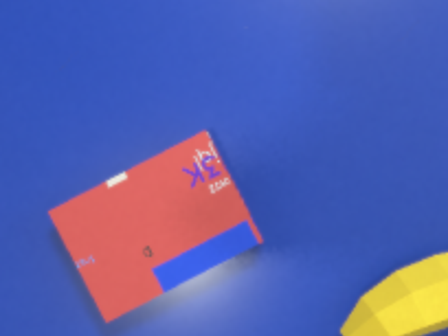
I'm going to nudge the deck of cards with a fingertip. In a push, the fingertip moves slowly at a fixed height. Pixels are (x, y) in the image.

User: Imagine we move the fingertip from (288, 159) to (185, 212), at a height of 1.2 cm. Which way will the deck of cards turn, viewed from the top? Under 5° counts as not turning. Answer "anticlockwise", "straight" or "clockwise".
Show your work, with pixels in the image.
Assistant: In the image, it goes mostly left.
The center of mass is at (158, 225).
The push's line passes through the center of mass.
Pushing left, through the center of mass, slides it with almost no turn.
Answer: straight
